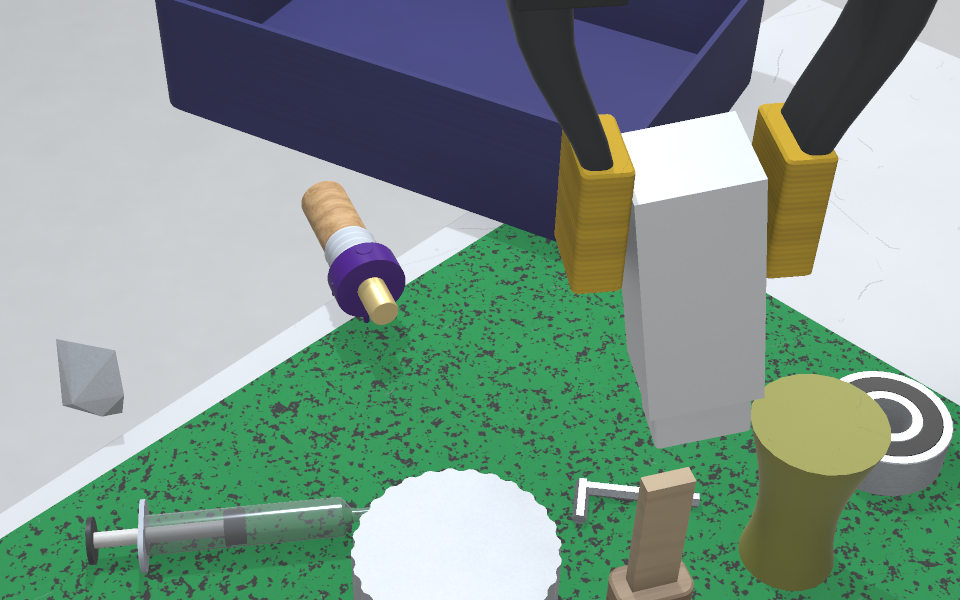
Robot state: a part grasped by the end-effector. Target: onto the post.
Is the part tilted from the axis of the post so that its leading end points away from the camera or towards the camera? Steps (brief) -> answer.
If it were straight, the part would be seen about 45° from end-on
It's seen about 40° from end-on
Its rear end leans 45 - 40 = 5° towards the camera, so its leading end points away from the camera
Answer: away

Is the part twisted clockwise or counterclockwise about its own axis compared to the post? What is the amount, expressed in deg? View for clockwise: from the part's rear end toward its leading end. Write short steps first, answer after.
Across its leading end, its midline runs from [648, 426] to [742, 407]
Matched to the post, that would run from [650, 431] to [740, 402]
So it's rolled about 9° clockwise
Answer: 9° clockwise

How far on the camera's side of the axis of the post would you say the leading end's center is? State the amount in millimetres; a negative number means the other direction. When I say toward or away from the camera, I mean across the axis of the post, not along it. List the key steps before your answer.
Leading end at [695, 417], post at [668, 479]
Gap along the axis ≈ 17.6 mm
Pushed straight on, it lands at [685, 474]
Its miss has a component of 8.0 px away from the camera
Scale that way ≈ 3.51 px/mm
Offset = 8.0 / 3.51 = 2.3 mm
Answer: -2.3

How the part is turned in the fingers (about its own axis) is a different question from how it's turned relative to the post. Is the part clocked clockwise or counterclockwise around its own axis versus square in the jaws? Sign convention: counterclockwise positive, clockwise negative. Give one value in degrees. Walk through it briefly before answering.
Across its leading end, its midline runs from [648, 426] to [742, 407]
Square in the fingers, that would run from [648, 426] to [742, 407]
So it's rolled about 0°
Answer: 0

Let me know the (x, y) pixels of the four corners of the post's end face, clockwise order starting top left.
[640, 477], [688, 466], [696, 481], [647, 492]

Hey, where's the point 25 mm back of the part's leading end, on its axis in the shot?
[692, 332]

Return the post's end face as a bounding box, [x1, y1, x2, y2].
[640, 466, 696, 492]

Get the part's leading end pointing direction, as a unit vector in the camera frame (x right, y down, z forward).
[0.13, 0.71, 0.70]

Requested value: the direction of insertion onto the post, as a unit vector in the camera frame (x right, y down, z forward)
[-0.02, 0.75, 0.66]

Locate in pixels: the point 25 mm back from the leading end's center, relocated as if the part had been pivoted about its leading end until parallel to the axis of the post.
[712, 327]
